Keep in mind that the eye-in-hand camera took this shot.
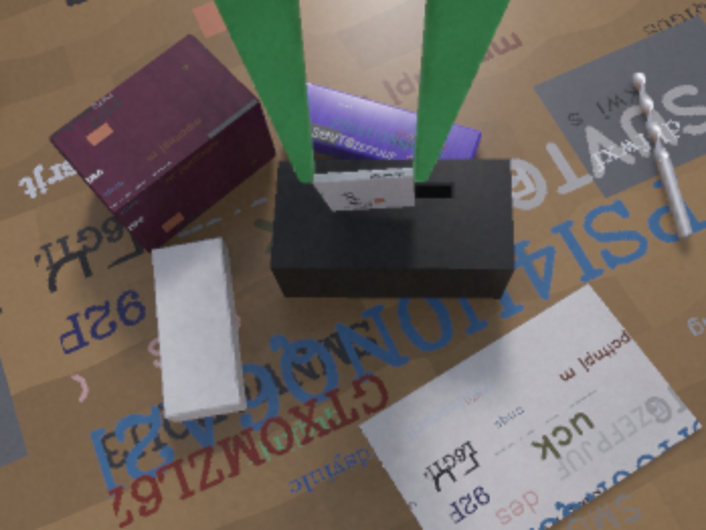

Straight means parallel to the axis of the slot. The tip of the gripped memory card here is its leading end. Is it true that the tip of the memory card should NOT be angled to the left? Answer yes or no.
no

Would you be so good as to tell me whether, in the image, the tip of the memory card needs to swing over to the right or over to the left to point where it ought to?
It needs to swing 2.7° over to the left.

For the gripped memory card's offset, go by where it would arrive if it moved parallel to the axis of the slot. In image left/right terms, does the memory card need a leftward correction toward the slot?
No

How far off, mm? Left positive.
10 mm

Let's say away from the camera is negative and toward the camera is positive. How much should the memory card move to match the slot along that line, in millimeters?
-6 mm

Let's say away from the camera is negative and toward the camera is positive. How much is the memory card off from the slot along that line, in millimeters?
+6 mm

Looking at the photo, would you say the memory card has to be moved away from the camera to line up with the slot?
Yes

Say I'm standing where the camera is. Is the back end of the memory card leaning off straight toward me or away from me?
Toward

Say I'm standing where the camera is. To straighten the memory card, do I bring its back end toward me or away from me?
Away

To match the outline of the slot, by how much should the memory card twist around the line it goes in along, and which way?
Clockwise, 2.4°.
